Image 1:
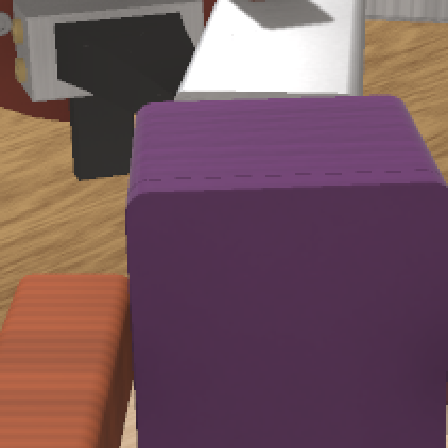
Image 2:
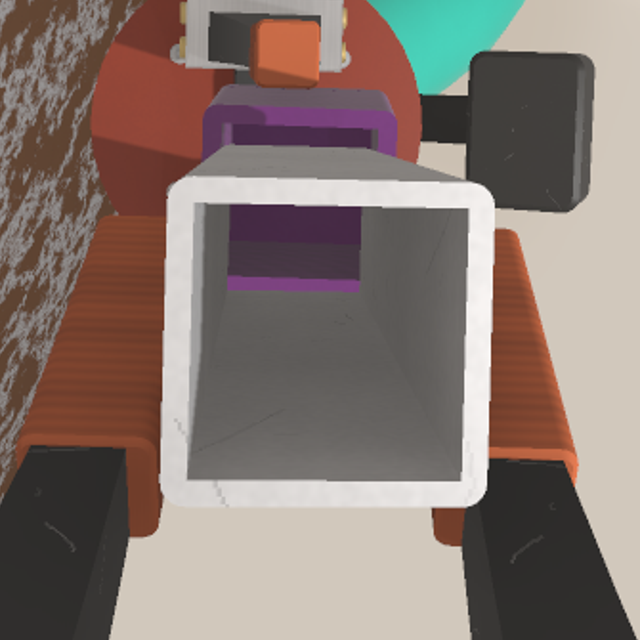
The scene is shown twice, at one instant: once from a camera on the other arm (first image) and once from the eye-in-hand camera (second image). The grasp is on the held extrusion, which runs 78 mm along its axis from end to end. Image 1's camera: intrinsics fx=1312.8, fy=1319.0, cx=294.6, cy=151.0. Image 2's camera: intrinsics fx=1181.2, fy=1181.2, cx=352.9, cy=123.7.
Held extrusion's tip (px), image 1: [266, 177]
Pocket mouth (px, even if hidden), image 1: [273, 225]
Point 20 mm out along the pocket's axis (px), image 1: [262, 158]
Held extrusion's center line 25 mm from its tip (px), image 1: [282, 99]
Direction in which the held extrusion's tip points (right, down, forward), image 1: [-0.06, 0.38, -0.92]
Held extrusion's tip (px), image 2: [295, 224]
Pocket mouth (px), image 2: [297, 202]
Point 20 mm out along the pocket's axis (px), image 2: [293, 238]
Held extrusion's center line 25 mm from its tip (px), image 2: [301, 246]
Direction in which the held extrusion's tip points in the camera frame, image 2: [-0.08, -0.01, 1.00]
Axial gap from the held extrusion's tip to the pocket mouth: 13.6 mm
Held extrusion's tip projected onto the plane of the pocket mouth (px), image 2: [297, 202]
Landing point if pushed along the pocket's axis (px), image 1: [274, 225]

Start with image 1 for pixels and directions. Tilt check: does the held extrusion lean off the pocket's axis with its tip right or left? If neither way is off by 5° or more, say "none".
Left

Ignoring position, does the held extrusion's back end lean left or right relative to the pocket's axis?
Right

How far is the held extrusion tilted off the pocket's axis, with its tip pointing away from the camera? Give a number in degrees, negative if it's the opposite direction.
+1

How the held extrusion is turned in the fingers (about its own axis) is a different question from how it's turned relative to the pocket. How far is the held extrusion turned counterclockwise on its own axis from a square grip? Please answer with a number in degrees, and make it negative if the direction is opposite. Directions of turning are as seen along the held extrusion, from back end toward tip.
+1

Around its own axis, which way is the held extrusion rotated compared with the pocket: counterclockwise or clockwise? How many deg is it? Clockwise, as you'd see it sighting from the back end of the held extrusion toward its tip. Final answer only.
0°

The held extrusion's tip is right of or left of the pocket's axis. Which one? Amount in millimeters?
0.1 mm right
